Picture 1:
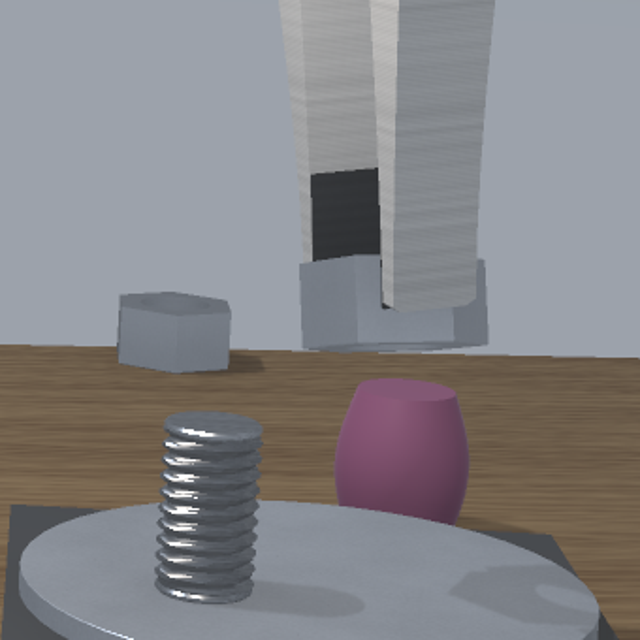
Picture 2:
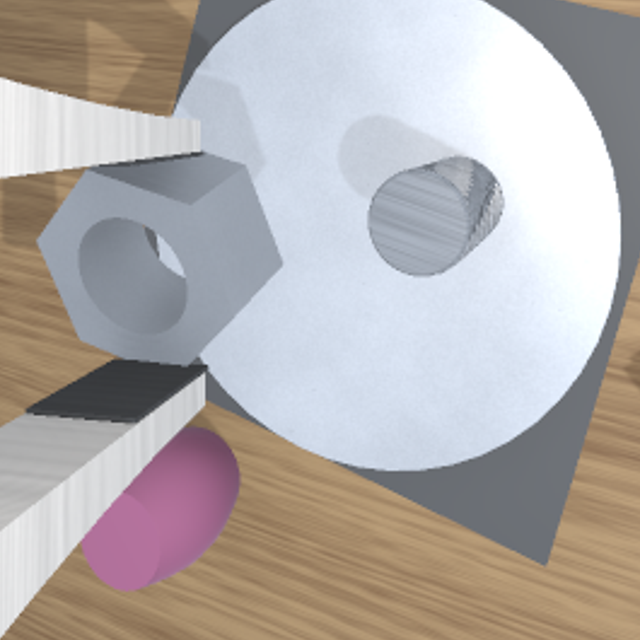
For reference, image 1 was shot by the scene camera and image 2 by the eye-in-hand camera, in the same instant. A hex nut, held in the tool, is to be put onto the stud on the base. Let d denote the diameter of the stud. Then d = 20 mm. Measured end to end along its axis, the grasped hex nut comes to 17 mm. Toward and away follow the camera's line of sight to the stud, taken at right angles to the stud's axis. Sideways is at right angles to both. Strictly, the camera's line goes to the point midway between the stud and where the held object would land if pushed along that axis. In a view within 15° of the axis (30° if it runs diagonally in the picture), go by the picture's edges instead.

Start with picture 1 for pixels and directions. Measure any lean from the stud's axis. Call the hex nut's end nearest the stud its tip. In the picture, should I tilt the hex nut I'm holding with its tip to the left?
Yes
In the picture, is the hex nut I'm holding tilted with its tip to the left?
No
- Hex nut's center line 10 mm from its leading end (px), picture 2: (158, 256)
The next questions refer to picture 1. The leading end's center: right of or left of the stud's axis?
Right
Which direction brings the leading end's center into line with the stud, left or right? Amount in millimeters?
34.5 mm left
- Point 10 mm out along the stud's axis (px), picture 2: (399, 232)
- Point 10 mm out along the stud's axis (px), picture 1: (217, 371)
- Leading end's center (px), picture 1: (395, 347)
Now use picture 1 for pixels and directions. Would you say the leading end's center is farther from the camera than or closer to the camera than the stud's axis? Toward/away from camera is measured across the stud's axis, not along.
Farther
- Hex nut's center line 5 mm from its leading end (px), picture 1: (394, 322)
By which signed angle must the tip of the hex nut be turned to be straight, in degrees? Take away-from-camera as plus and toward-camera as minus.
+15°
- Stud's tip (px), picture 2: (416, 223)
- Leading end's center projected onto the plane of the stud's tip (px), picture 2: (234, 218)
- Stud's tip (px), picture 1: (213, 422)
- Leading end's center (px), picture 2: (191, 230)
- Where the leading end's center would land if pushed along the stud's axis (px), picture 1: (390, 418)
